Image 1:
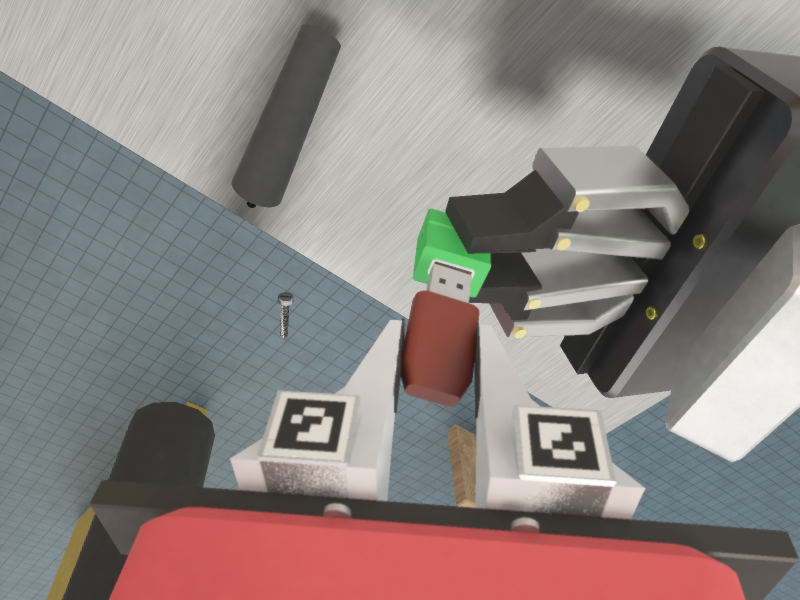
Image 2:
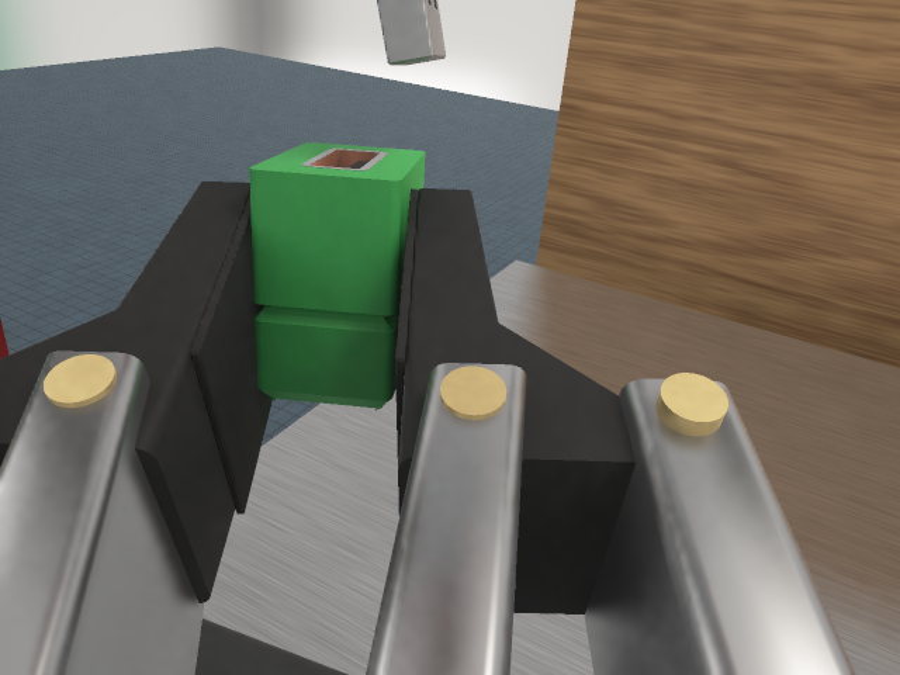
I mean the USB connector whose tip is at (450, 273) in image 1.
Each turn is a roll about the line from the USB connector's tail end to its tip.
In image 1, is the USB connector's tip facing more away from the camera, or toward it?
away
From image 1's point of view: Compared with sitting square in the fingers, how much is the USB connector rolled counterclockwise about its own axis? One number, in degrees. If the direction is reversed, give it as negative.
-17
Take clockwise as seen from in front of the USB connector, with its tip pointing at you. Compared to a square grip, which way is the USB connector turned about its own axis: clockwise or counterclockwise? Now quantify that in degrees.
counterclockwise, 17°
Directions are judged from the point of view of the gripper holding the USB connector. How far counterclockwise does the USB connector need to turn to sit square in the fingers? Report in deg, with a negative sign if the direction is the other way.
17
